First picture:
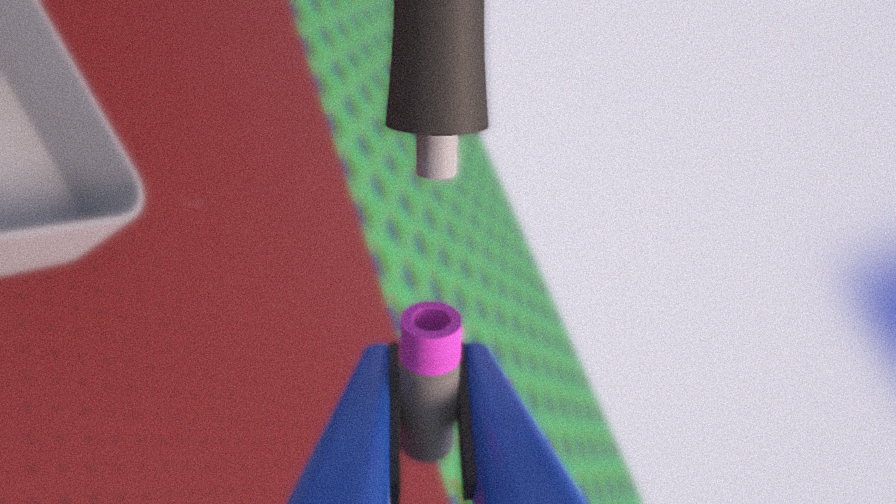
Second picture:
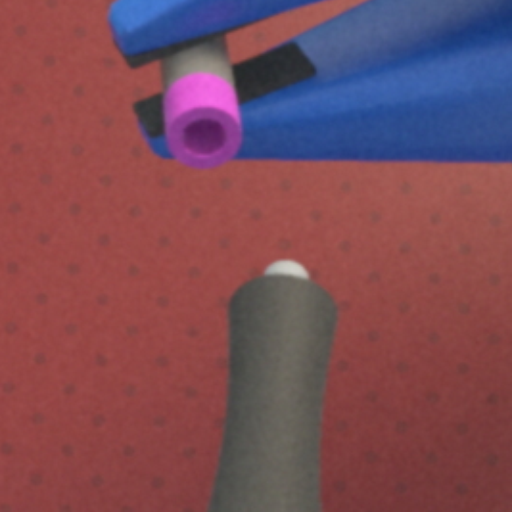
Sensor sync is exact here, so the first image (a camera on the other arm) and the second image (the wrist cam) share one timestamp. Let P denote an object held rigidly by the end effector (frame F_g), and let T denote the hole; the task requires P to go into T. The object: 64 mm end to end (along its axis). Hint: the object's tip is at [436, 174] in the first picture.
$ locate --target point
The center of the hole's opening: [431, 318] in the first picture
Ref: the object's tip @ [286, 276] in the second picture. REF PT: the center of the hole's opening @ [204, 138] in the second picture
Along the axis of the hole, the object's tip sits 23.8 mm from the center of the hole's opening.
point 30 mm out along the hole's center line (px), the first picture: [440, 97]
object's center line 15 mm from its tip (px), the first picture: [438, 23]
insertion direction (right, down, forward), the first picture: [-0.04, 0.85, 0.53]
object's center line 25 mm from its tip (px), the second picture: [267, 477]
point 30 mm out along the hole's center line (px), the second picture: [228, 327]
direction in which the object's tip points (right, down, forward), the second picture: [0.07, -0.79, 0.61]
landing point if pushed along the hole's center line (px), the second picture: [261, 131]
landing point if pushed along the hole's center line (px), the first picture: [429, 349]
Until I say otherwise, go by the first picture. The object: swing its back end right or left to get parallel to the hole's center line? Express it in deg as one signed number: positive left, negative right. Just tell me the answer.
-1
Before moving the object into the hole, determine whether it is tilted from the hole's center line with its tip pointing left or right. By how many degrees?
right, 1°
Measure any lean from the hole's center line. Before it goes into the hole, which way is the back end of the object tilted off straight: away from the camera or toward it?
The back end is tilted 11° away from the camera.
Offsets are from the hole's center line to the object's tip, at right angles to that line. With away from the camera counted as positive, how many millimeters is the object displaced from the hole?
-6.3 mm
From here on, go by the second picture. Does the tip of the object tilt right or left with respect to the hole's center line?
right
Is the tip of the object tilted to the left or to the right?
The tip is tilted to the right.
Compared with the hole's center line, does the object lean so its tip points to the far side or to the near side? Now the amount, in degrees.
near side, 1°
